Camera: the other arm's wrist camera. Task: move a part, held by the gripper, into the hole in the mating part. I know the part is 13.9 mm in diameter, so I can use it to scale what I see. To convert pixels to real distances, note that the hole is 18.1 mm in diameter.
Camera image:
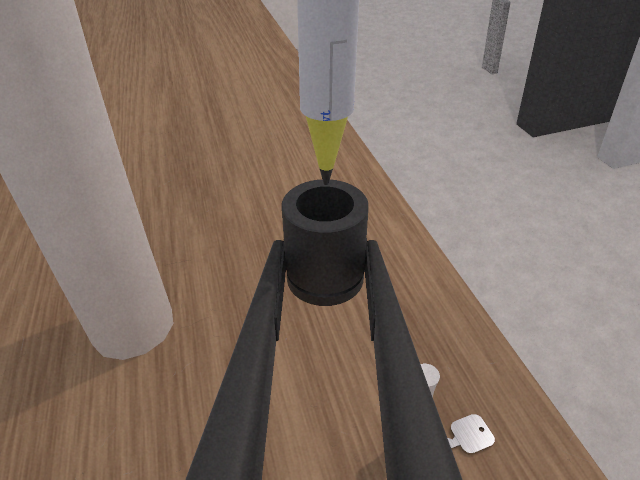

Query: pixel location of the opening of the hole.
(325, 203)
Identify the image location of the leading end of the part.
(326, 183)
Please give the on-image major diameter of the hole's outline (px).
58 px
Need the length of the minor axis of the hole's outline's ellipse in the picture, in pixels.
35 px
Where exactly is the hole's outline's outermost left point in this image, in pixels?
(296, 203)
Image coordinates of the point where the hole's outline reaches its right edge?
(354, 203)
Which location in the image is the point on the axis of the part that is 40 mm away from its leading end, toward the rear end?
(327, 44)
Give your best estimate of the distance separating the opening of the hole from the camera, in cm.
15.8 cm
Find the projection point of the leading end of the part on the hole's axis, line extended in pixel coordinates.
(324, 171)
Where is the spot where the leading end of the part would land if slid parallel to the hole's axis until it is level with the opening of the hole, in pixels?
(326, 215)
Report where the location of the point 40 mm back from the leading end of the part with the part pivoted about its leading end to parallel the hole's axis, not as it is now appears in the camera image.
(325, 44)
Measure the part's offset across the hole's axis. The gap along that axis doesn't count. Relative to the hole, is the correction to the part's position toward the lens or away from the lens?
Away from the lens
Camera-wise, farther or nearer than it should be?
Nearer
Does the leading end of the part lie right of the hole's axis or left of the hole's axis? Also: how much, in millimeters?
right, 0.3 mm
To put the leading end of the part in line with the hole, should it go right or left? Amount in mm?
left, 0.3 mm
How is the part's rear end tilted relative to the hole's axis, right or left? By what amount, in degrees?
right, 1°
